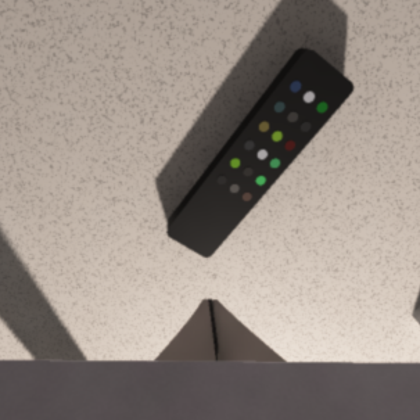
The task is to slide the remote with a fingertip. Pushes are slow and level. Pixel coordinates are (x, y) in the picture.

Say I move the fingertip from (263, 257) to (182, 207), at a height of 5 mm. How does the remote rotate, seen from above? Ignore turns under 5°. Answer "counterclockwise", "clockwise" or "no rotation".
clockwise
